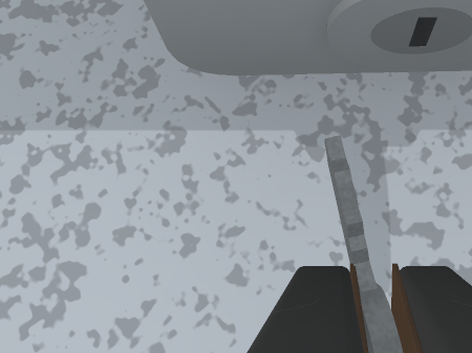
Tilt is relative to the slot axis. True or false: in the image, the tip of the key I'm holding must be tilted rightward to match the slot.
True
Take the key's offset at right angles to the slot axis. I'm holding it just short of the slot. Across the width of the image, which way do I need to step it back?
To the right.
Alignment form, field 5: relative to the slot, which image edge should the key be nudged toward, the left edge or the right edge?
Right edge
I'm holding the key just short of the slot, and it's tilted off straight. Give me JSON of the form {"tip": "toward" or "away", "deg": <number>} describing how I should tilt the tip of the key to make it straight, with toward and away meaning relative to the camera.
{"tip": "away", "deg": 12}
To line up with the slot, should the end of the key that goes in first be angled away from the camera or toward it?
away
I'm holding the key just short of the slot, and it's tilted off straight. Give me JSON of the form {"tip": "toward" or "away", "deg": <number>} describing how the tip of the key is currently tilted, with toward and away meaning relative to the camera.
{"tip": "toward", "deg": 12}
